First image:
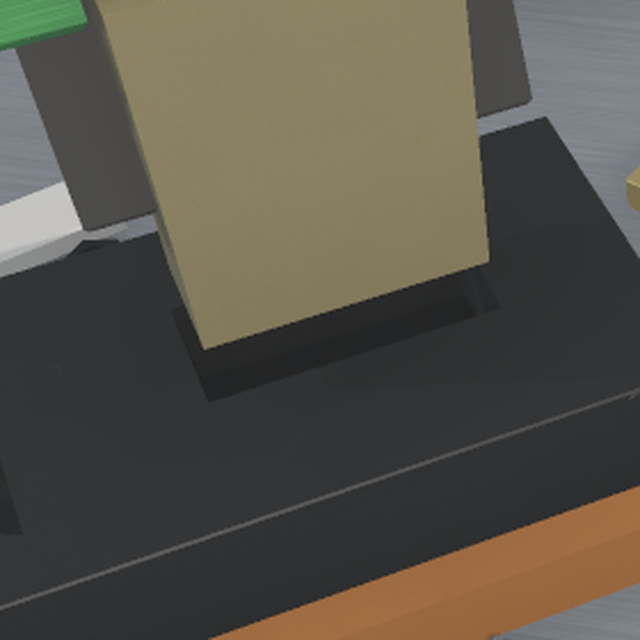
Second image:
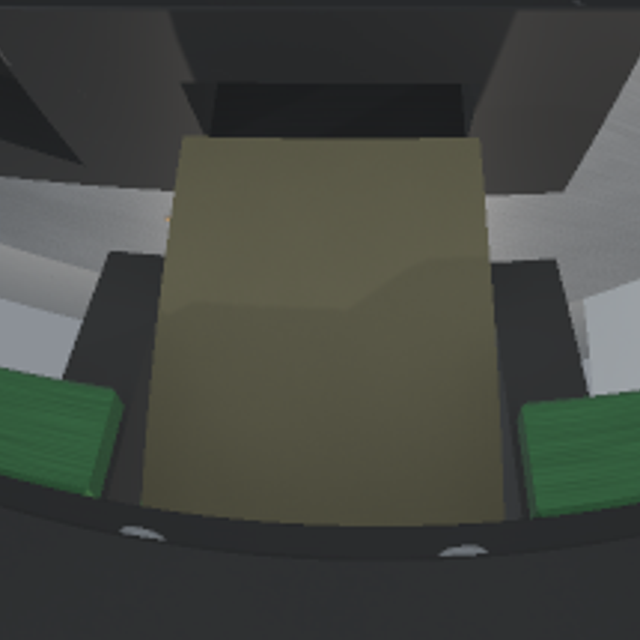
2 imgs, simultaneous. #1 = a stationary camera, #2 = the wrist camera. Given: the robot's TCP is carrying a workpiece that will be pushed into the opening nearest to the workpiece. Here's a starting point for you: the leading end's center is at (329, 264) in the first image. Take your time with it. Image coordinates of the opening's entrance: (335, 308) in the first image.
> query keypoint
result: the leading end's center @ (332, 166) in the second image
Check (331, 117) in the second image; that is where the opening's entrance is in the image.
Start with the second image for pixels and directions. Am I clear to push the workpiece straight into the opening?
Yes. It's lined up and straight, so slide it straight in.
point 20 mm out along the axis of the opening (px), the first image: (317, 221)
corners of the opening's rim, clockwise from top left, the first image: (169, 309), (452, 222), (501, 308), (208, 402)
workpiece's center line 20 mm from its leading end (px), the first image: (310, 170)
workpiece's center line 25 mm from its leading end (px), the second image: (328, 300)
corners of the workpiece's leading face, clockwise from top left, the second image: (182, 135), (479, 137), (465, 187), (209, 186)
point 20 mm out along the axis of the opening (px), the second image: (327, 217)
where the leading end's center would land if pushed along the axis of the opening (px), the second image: (334, 117)
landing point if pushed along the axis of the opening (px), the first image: (338, 307)
